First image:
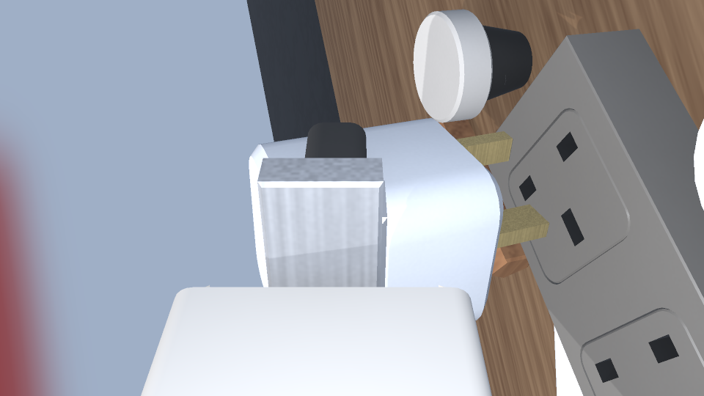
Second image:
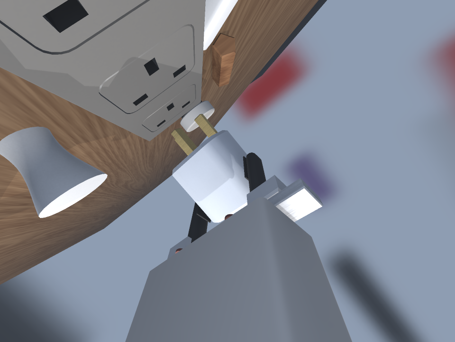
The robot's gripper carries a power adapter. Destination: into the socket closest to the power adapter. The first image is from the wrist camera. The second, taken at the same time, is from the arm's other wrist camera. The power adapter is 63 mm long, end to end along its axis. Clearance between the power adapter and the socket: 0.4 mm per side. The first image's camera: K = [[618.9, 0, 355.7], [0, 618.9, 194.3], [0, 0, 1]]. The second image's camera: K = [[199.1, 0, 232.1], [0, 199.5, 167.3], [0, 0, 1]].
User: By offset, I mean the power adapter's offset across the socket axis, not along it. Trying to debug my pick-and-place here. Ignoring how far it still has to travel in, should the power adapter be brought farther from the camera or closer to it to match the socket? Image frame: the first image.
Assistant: Farther

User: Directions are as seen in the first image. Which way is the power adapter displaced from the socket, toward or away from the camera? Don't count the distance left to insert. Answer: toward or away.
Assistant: toward

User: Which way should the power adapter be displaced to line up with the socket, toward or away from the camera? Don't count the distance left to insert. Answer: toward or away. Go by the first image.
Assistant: away

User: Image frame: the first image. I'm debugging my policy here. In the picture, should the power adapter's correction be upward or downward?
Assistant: Downward

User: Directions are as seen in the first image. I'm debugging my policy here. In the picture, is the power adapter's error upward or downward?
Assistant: Upward

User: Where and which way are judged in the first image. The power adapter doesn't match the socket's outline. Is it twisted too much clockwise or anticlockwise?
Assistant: anticlockwise

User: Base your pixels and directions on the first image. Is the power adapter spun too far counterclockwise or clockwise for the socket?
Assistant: Counterclockwise
